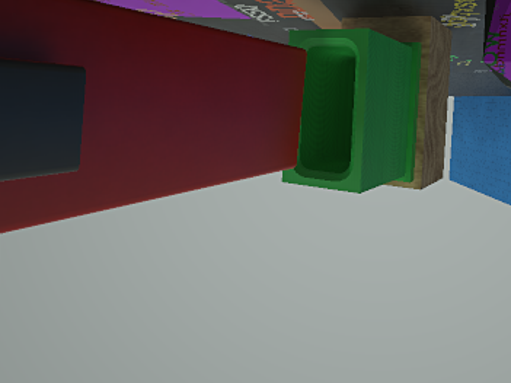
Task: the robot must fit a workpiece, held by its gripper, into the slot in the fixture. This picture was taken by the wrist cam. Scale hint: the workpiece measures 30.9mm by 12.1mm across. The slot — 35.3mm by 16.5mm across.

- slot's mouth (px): [323, 108]
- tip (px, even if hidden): [284, 106]
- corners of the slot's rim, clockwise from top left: [301, 45], [353, 44], [346, 175], [295, 169]
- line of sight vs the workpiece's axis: 36 degrees
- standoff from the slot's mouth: 9.8 mm
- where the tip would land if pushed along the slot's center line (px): [304, 107]

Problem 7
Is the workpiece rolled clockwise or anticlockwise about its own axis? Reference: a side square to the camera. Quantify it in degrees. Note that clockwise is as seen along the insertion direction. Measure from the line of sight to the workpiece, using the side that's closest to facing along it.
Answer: clockwise, 6 degrees

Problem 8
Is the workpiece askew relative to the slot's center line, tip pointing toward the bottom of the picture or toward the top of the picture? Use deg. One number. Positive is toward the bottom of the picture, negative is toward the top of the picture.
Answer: -1

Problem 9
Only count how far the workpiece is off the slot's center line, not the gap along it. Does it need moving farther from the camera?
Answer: No.

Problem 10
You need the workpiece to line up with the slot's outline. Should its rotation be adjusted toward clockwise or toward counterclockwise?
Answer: It should be adjusted toward counterclockwise.

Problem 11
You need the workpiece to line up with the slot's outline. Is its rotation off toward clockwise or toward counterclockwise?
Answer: It's off toward clockwise.
